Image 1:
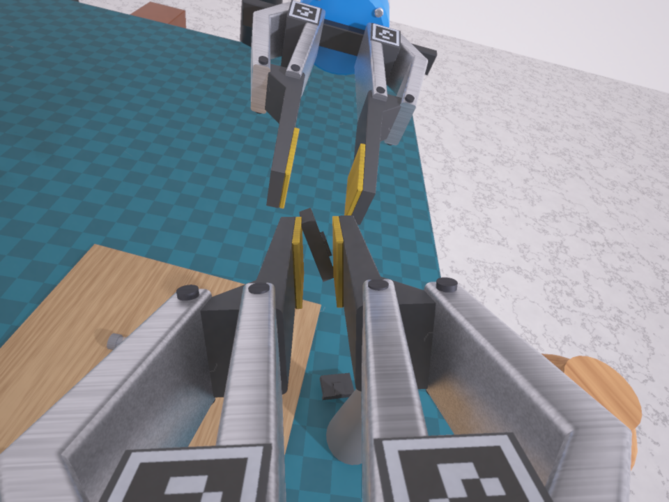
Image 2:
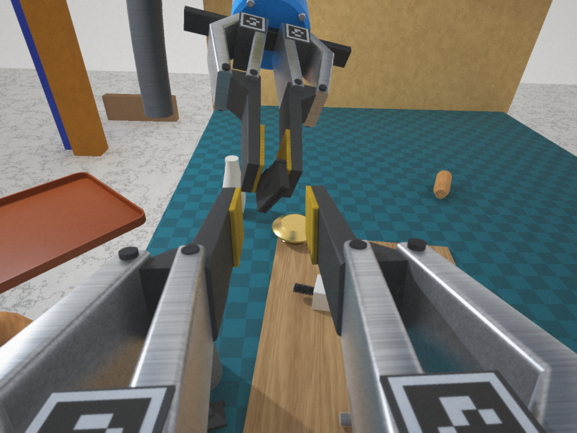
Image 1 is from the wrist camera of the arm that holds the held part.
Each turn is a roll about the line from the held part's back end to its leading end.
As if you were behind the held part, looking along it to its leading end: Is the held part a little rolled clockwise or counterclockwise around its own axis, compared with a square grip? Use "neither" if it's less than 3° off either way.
counterclockwise
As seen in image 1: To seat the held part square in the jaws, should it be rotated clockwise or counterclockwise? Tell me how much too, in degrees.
clockwise, 18.1°
